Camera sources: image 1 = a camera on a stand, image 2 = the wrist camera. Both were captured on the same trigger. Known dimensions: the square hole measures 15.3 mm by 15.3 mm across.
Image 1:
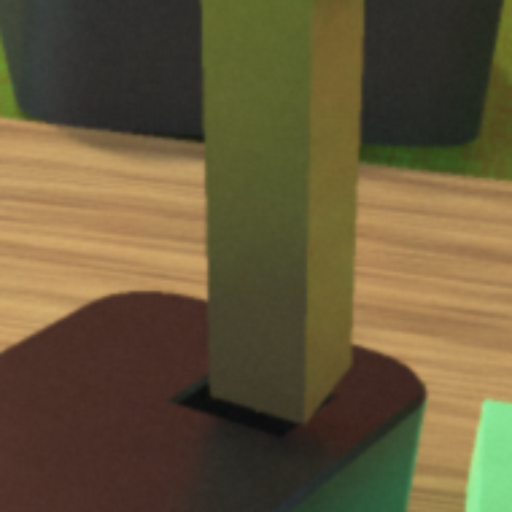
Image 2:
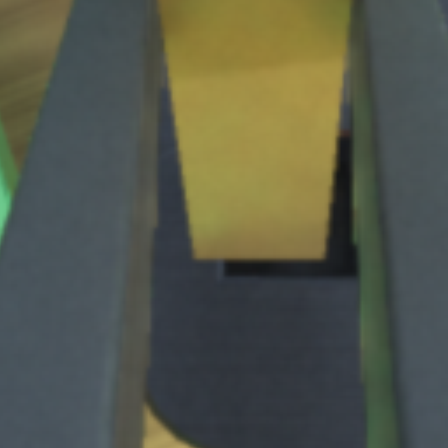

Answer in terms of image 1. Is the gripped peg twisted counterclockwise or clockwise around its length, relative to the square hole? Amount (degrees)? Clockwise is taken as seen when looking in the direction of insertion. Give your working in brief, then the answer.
Across its lower end, its midline runs from (238, 370) to (323, 396)
Matched to the square hole, that would run from (238, 370) to (323, 397)
So it's rolled about 1° counterclockwise
Final answer: 1° counterclockwise

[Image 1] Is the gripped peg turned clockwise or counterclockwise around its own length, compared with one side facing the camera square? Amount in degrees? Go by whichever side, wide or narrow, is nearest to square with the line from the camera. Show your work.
Across its lower end, its midline runs from (238, 370) to (323, 396)
Square to the camera, that would run from (233, 384) to (328, 383)
So it's rolled about 26° clockwise
Final answer: 26° clockwise

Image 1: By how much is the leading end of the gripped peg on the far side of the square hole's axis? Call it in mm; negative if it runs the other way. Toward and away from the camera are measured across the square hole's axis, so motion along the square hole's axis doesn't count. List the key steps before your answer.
Lower end at (280, 383), square hole at (252, 398)
Gap along the axis ≈ 3.5 mm
Pushed straight in, it lands at (277, 408)
Its miss has a component of 6.7 px toward the camera
Scale that way ≈ 3.14 px/mm
Offset = 6.7 / 3.14 = 2.1 mm
Final answer: -2.1

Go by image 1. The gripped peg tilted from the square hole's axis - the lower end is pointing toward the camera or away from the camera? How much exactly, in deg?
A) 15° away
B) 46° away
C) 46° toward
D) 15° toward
A

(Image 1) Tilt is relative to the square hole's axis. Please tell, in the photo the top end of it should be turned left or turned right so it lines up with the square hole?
right
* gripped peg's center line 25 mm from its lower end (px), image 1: (282, 218)
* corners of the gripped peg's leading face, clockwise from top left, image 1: (259, 344), (344, 370), (302, 424), (216, 397)
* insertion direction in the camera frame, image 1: [-0.08, 0.85, 0.53]
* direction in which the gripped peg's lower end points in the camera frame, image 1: [0.06, 0.69, 0.72]
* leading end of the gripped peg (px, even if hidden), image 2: (259, 198)
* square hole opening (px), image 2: (295, 206)
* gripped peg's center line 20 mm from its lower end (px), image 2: (258, 130)
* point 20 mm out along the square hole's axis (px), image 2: (299, 199)
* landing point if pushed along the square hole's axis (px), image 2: (259, 199)
